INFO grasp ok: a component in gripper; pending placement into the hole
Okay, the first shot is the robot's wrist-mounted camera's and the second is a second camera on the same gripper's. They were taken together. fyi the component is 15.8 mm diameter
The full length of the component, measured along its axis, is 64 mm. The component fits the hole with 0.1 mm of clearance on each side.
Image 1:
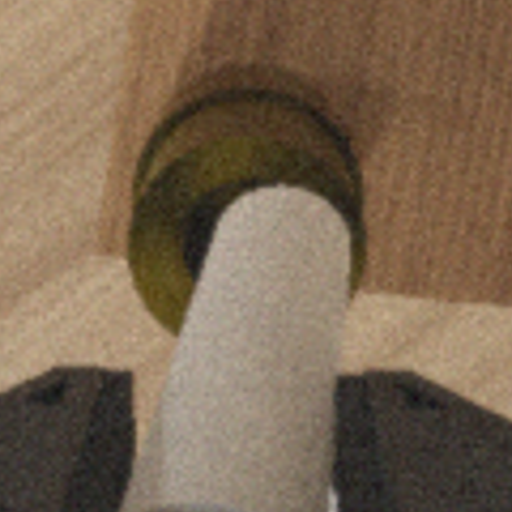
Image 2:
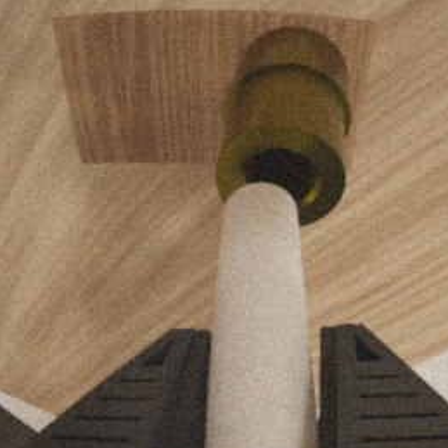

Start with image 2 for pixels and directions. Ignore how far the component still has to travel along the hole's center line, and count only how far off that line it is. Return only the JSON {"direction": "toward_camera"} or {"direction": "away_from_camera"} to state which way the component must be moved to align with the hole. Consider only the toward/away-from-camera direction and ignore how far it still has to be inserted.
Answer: {"direction": "toward_camera"}
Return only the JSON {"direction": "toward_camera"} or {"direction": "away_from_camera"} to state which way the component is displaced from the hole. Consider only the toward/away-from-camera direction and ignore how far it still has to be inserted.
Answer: {"direction": "away_from_camera"}
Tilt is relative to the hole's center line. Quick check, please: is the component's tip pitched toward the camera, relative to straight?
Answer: No
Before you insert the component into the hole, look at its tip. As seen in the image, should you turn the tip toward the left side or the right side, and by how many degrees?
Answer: The right side, 4 degrees
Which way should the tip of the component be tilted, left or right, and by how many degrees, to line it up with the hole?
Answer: Right, 4 degrees
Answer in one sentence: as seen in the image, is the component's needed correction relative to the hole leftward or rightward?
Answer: Its needed correction is rightward.
